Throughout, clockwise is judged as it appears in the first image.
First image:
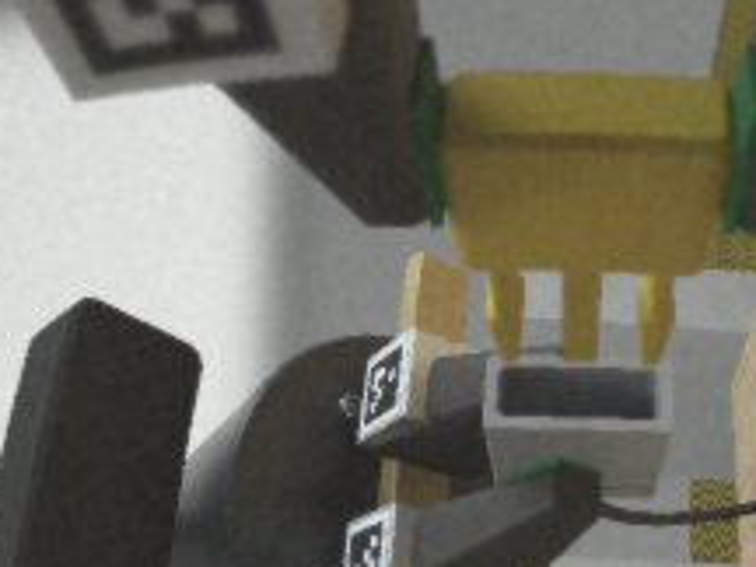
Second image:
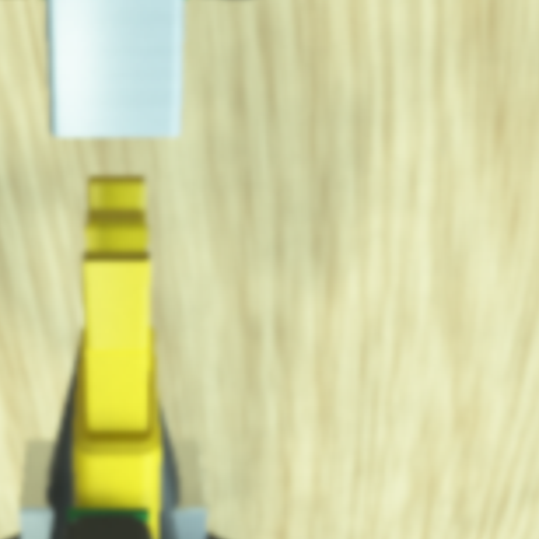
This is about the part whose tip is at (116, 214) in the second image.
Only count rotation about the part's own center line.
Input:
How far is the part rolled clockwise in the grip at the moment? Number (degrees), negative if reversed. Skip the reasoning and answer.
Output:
0.0
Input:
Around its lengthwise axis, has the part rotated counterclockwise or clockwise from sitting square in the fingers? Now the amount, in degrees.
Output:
0.0°
